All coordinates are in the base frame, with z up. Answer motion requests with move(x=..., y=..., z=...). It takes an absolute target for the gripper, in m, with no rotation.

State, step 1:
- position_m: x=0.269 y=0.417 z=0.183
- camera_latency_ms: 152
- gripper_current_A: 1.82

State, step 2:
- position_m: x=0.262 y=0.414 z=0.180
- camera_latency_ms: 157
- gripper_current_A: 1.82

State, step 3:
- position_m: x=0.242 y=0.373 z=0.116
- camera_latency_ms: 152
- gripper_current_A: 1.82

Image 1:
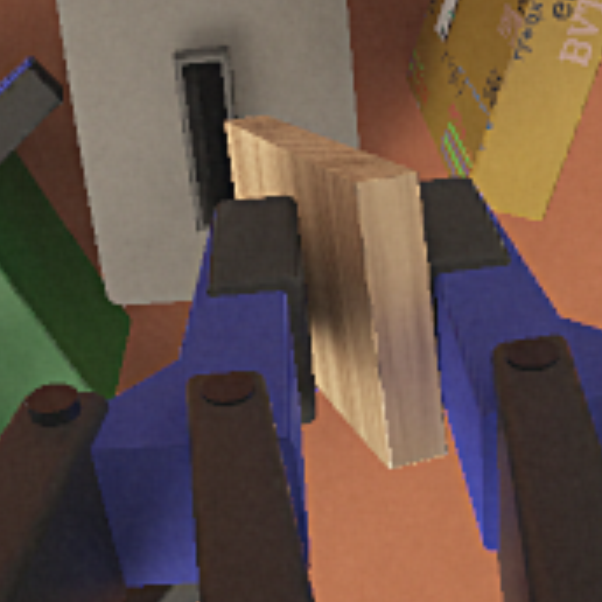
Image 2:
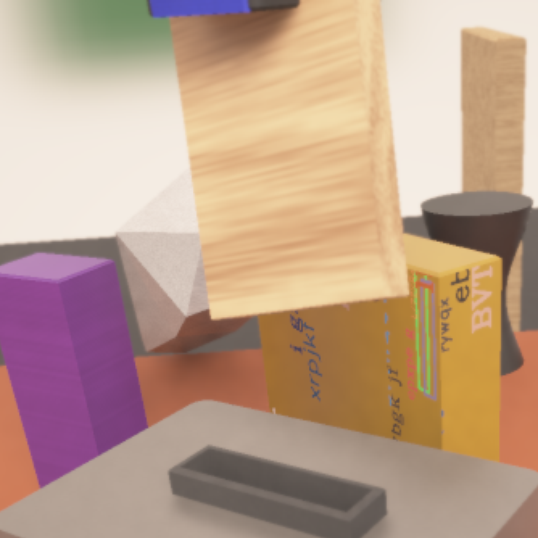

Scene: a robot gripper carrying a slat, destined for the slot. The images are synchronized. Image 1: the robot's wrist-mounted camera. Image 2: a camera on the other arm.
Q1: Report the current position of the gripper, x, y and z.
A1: x=0.242 y=0.373 z=0.116
